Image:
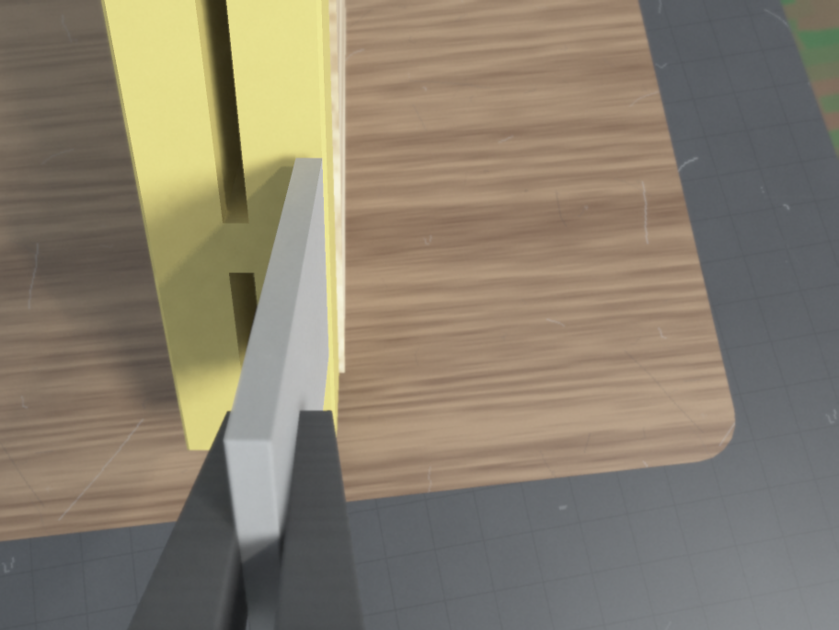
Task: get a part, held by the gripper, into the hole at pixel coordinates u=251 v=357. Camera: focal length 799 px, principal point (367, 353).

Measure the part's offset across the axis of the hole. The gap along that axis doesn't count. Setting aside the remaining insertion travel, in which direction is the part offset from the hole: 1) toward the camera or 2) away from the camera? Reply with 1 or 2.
1
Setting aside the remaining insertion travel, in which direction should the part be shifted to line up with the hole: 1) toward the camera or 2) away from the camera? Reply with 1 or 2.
2
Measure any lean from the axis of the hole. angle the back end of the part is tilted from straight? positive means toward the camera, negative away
+2.4°
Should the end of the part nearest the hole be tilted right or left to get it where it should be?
left
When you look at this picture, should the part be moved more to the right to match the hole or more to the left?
left
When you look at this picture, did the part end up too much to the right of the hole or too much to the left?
right
